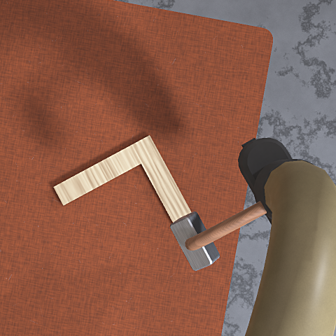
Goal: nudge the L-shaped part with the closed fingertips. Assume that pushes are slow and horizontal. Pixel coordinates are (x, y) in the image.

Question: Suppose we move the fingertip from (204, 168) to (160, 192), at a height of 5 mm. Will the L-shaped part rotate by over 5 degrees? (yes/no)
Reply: yes

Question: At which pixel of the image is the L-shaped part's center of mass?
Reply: (136, 183)

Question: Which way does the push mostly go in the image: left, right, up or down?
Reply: left
